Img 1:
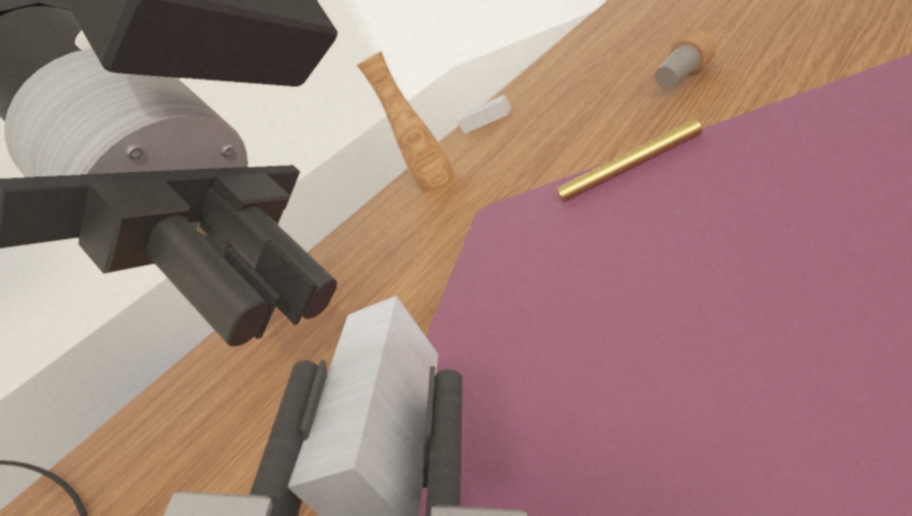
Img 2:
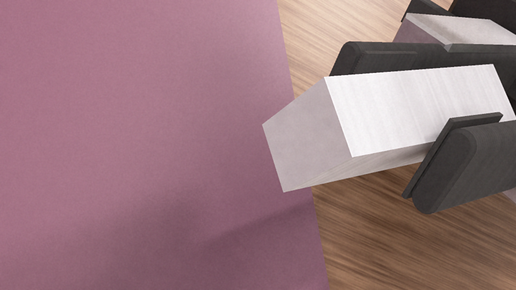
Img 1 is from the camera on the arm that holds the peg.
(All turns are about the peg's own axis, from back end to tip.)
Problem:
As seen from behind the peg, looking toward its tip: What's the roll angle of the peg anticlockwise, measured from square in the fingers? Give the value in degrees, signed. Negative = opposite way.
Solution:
31
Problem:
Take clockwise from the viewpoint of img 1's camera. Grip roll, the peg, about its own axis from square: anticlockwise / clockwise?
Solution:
Anticlockwise
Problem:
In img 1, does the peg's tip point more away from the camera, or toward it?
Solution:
Away
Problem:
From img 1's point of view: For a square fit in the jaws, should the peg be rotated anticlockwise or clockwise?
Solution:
Clockwise
